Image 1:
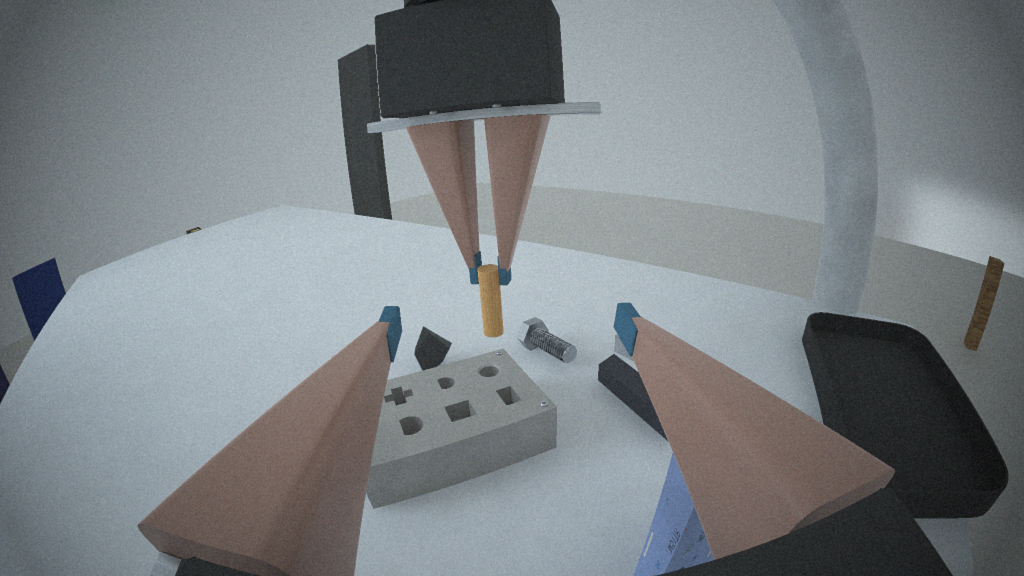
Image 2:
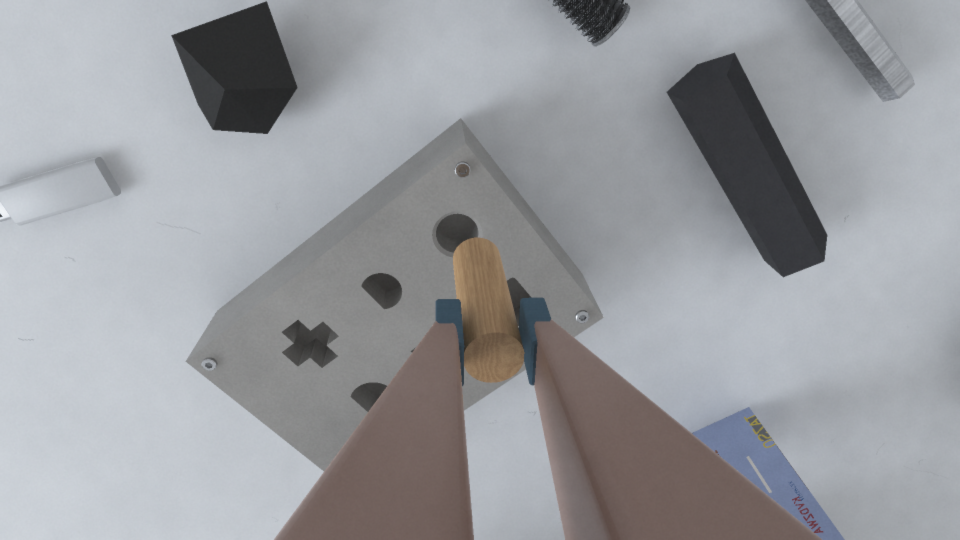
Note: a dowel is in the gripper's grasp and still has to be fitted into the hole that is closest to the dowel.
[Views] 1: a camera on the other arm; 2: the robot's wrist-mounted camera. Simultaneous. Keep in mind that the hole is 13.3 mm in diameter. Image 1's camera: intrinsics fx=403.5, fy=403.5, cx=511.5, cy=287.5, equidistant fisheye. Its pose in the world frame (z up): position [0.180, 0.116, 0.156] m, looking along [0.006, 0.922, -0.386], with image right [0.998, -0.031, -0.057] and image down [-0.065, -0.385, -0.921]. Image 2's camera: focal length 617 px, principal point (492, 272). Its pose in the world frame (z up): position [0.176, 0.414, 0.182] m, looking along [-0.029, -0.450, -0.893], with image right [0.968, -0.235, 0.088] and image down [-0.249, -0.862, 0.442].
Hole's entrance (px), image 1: (489, 370)
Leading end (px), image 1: (493, 332)
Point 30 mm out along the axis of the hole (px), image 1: (485, 331)
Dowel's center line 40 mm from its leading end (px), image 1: (488, 275)
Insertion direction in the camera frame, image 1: [0.06, 0.92, 0.39]
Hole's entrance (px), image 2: (457, 235)
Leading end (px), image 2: (476, 259)
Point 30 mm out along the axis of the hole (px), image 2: (461, 278)
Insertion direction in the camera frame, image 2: [-0.09, -0.44, 0.89]
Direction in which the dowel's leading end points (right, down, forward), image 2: [-0.10, -0.48, 0.87]
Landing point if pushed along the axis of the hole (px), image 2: (470, 221)
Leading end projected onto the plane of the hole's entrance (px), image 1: (496, 367)
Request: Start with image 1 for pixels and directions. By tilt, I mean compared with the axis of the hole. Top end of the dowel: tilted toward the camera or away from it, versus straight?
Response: Toward
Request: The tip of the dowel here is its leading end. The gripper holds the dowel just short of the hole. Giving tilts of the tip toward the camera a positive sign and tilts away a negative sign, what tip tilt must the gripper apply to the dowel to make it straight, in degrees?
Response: +3°
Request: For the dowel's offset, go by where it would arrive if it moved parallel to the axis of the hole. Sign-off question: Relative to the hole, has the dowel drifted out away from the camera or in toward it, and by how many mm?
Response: Out away from the camera, 2.8 mm
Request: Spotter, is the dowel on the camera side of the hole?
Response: No
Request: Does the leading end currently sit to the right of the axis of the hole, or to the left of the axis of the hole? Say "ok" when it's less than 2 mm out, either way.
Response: Right
